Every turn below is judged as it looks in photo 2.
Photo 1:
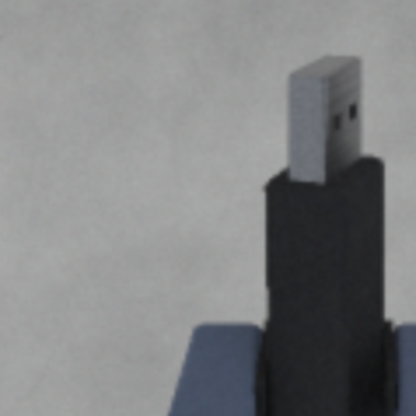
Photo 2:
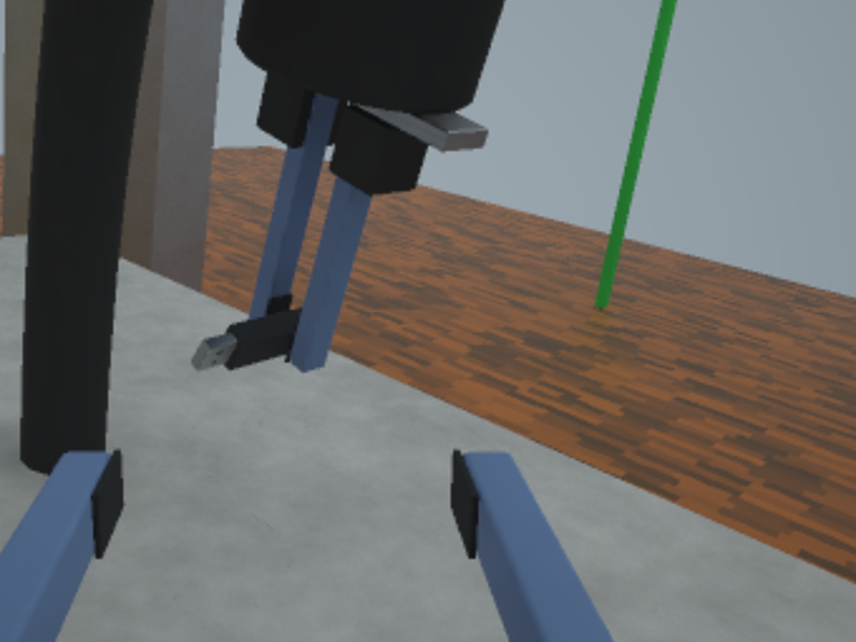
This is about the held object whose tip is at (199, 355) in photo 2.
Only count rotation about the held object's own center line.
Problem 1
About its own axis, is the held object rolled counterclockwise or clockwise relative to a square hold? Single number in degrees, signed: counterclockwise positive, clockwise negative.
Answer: -19.5
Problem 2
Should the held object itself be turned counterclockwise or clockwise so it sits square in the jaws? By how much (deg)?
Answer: counterclockwise, 19.5 degrees
